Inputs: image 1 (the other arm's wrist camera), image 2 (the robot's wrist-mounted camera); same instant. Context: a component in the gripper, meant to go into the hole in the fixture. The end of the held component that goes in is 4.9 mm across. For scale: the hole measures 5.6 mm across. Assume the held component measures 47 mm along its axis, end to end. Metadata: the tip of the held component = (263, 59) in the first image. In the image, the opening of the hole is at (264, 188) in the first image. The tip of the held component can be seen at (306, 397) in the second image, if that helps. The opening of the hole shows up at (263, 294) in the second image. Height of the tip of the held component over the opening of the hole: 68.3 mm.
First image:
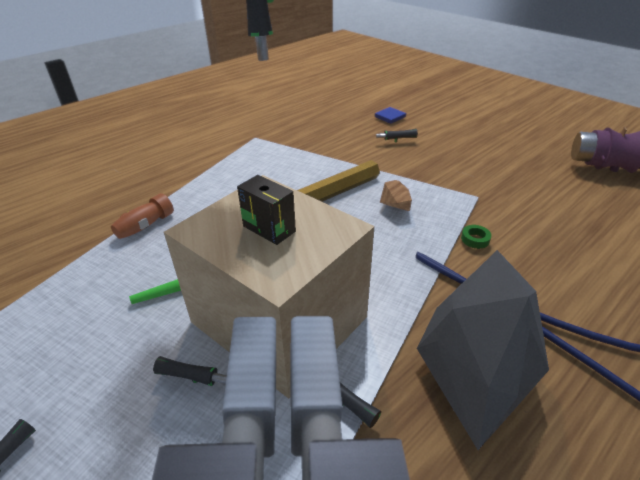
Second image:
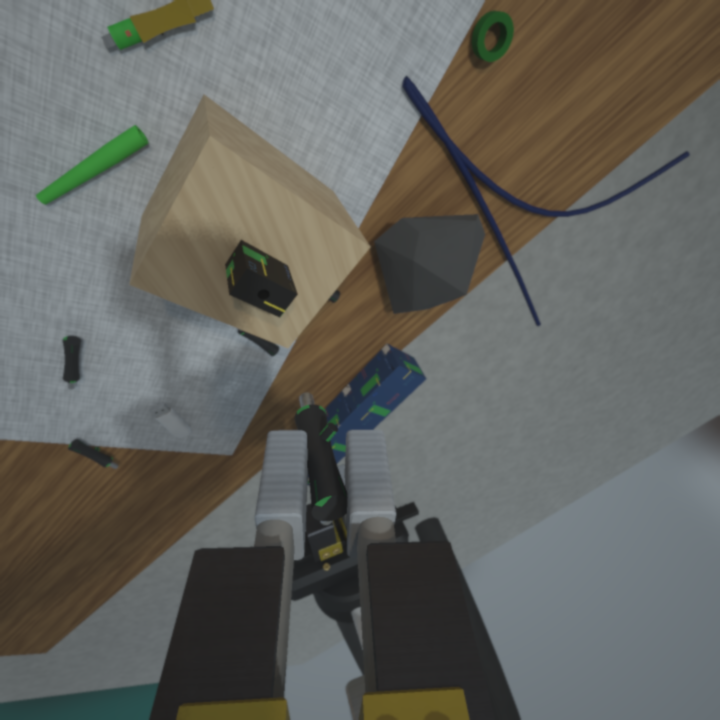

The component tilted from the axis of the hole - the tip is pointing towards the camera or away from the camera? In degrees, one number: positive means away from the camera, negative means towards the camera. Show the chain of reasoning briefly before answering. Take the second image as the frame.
If it were straight, the component would be seen about 49° from end-on
It's seen about 40° from end-on
Its back end leans 49 - 40 = 9° towards the camera, so its tip points away from the camera
=> +9

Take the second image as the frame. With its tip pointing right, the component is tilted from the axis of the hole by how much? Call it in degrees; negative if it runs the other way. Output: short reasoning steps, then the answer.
Tip at (306, 397)
30 mm back along its center line: (320, 460)
If it were straight, that would be at (325, 467)
The difference has a component of 3.2 px left
At about 3.3 px/mm, that's 3.2 / 3.3 = 1.0 mm
Its back end leans asin(1.0 / 30) = 2° that way, so its tip points right
=> +2
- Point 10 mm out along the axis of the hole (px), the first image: (262, 172)
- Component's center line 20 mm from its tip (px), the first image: (257, 9)
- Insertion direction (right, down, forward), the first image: [0.01, 0.77, 0.64]
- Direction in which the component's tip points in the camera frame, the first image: [0.06, 0.85, 0.52]
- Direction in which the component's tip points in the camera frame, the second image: [-0.25, -0.56, 0.79]
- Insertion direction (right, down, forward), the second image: [-0.30, -0.66, 0.69]
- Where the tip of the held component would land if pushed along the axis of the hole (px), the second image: (276, 293)
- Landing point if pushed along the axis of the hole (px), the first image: (275, 188)
